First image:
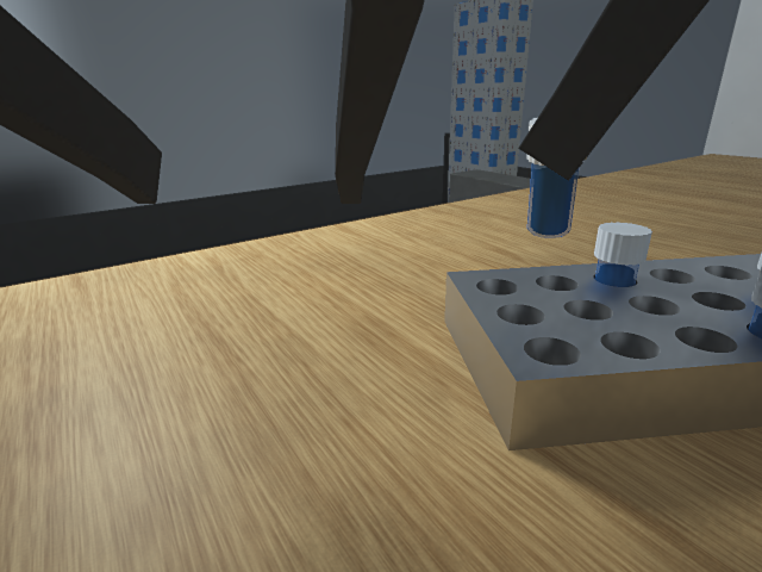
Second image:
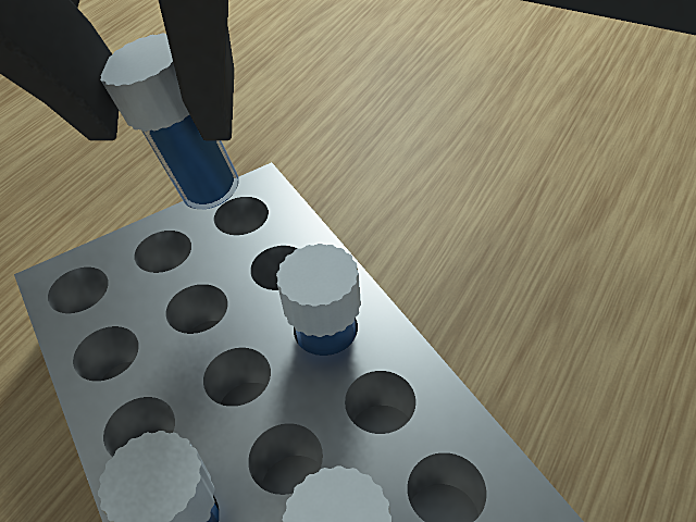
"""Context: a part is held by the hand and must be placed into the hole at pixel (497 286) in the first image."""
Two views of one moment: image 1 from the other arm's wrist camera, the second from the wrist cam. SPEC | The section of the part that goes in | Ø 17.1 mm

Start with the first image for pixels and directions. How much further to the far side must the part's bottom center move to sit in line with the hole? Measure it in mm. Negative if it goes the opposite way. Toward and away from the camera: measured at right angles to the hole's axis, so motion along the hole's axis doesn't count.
3.7
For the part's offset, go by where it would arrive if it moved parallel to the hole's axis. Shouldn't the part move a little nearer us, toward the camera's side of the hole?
No
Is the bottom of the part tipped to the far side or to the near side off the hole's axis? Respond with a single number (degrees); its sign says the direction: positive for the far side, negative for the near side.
10.0
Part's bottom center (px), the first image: (548, 229)
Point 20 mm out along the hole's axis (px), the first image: (500, 244)
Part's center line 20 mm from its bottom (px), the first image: (553, 183)
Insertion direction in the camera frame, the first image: [0.02, 0.92, 0.40]
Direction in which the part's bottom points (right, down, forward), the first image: [0.10, 0.84, 0.54]
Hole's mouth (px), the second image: (241, 215)
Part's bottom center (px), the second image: (211, 190)
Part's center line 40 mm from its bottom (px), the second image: (147, 70)
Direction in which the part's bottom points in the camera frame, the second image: [0.24, 0.64, 0.73]
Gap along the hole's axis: 28.8 mm
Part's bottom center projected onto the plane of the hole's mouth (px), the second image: (231, 257)
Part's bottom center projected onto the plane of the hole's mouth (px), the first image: (540, 294)
